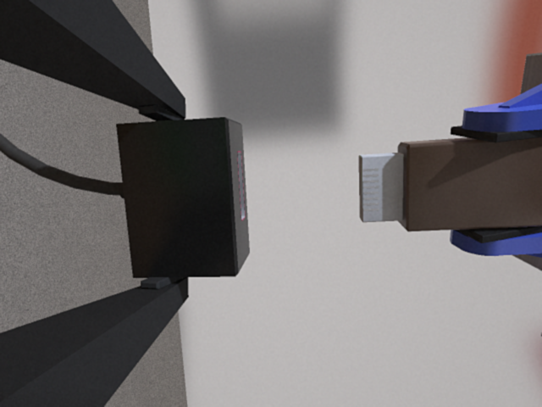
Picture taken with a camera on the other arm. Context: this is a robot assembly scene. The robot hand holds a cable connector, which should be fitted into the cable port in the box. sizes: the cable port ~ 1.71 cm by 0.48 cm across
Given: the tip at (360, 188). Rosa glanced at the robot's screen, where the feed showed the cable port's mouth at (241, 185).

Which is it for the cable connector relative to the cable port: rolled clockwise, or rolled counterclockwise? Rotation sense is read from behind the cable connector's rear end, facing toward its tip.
counterclockwise
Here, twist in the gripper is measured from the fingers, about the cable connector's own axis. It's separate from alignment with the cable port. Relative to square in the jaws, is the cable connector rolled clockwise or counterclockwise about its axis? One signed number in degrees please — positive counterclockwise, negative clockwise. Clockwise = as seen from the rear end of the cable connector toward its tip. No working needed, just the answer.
-6
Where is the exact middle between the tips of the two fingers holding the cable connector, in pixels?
(464, 183)
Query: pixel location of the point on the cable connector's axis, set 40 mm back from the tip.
(533, 179)
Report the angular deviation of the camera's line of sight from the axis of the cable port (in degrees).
79 degrees
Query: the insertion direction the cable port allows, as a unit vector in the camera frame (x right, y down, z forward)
[-0.99, 0.04, 0.10]
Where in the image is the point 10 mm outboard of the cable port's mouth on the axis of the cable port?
(279, 184)
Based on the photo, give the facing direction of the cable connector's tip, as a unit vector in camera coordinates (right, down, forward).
[-0.99, 0.05, 0.09]
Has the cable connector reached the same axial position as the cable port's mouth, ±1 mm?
no
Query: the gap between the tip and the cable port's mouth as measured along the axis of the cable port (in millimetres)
29.9 mm
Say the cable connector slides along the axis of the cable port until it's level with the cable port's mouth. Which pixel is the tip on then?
(241, 193)
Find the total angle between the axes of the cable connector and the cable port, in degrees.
1 degree
